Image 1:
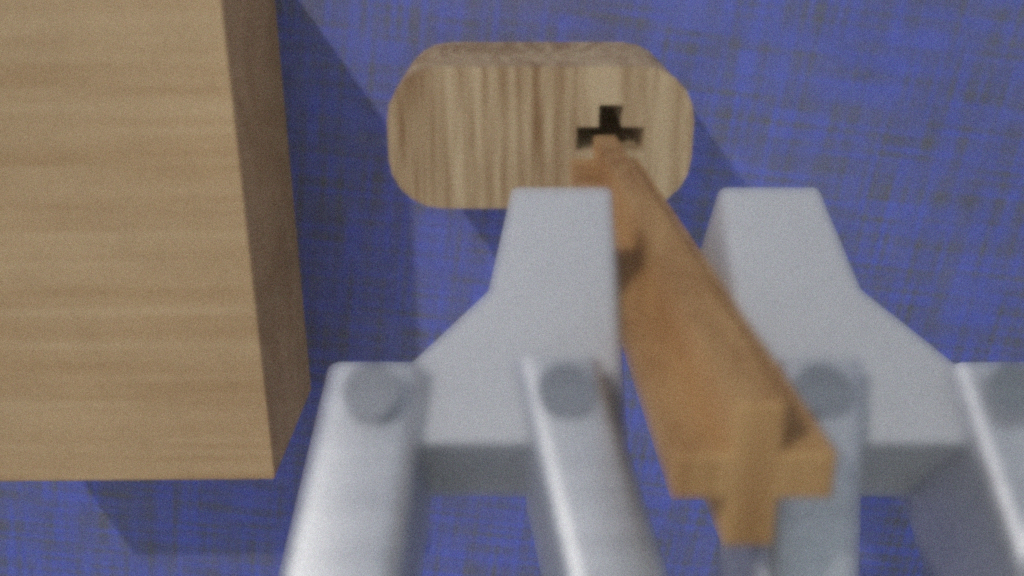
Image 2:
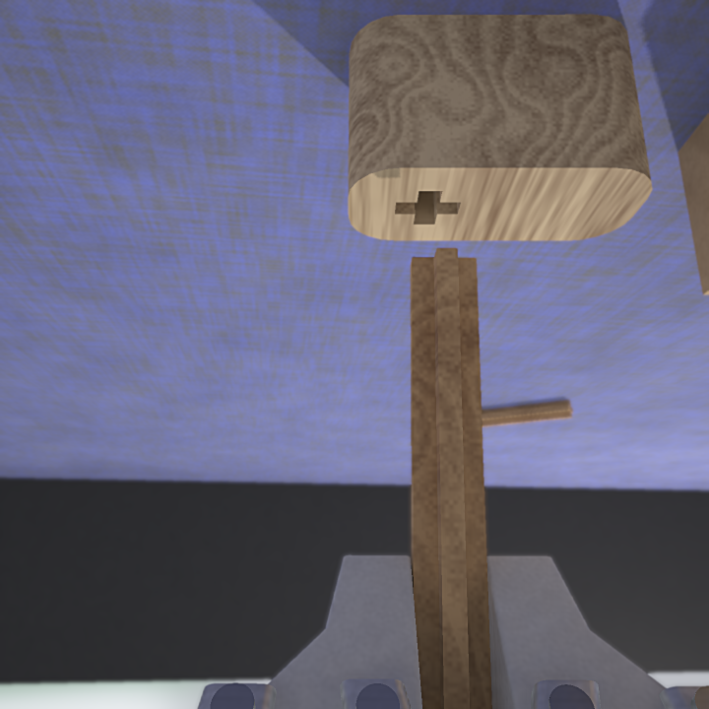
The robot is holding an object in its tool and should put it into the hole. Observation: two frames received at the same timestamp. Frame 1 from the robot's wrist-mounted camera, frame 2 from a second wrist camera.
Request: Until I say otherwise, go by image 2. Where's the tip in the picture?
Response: (442, 260)
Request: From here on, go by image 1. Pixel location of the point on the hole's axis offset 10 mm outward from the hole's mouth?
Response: (616, 154)
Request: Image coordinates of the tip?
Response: (603, 169)
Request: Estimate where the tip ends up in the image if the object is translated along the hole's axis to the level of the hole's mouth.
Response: (597, 152)
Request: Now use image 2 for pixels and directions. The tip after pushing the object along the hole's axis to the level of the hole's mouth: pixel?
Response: (440, 201)
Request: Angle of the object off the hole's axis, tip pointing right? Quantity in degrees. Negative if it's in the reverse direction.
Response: 1
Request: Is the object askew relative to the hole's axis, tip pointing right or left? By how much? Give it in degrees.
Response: 1° right
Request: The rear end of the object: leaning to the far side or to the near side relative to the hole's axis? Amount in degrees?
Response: 2° to the far side
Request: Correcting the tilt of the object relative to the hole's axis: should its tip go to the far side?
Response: yes
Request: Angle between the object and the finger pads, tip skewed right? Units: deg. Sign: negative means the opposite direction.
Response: 1
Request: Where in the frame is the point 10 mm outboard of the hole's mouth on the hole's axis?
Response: (429, 264)
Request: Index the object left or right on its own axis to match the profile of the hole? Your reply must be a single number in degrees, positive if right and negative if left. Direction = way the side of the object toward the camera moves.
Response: 0
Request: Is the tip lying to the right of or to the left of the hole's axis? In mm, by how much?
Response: 2 mm right
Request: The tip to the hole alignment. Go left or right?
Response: left
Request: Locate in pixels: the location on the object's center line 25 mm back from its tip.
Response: (445, 422)
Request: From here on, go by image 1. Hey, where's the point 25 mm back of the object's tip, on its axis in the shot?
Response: (625, 213)
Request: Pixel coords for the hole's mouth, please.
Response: (609, 138)
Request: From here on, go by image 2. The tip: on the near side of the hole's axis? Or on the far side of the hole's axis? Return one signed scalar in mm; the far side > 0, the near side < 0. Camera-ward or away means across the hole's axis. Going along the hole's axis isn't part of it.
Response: -2
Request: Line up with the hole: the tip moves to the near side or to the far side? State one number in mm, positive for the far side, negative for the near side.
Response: 2
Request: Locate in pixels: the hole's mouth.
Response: (427, 208)
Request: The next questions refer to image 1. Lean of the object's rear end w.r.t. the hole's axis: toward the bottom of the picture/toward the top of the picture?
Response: up
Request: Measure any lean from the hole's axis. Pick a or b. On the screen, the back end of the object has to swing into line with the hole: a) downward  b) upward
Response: a
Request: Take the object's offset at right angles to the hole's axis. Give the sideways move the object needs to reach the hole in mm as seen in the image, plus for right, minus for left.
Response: +2 mm
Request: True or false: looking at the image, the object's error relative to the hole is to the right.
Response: False
